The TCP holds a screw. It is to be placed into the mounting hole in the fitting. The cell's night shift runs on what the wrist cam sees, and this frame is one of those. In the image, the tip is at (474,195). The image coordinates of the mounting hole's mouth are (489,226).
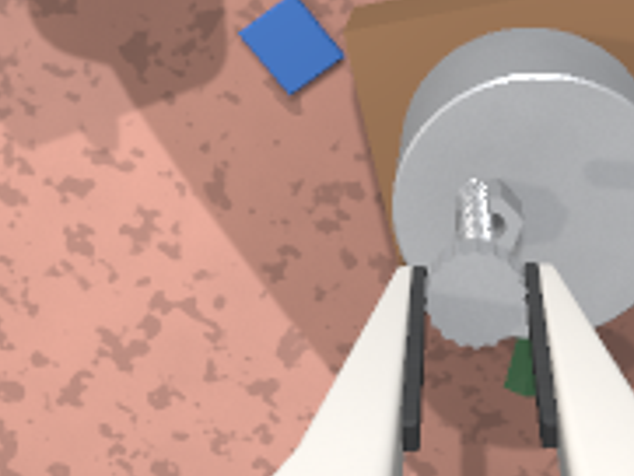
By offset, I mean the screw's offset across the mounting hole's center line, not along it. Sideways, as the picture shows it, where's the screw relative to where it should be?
Too far left
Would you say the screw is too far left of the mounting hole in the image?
Yes
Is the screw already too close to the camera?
Yes
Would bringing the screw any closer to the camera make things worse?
Yes
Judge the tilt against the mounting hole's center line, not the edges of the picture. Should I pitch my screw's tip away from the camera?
No.
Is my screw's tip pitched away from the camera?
Yes.
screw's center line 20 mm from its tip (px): (475,246)
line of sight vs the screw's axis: 23°
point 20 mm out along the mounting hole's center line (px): (492,287)
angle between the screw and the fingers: 10°
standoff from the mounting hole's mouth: 11 mm
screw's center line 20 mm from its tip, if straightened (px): (475,258)
